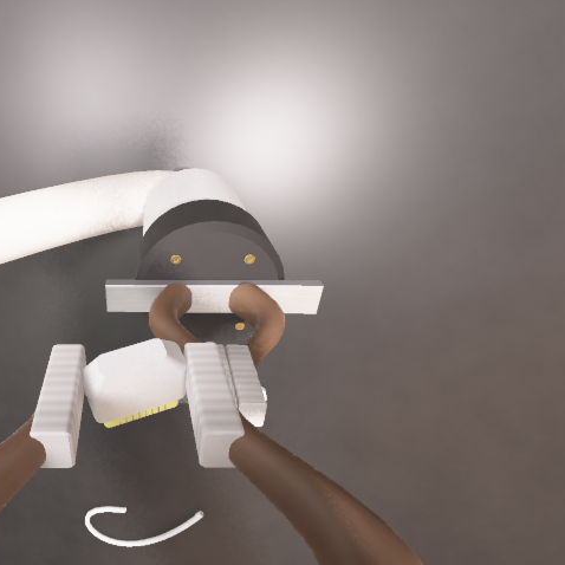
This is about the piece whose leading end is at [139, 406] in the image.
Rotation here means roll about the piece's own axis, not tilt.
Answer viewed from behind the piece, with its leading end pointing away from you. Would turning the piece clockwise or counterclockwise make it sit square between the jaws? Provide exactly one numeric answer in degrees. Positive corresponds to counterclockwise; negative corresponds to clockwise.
-16
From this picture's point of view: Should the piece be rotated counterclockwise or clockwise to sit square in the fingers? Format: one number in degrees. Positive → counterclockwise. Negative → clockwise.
-16
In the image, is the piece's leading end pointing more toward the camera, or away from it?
Away
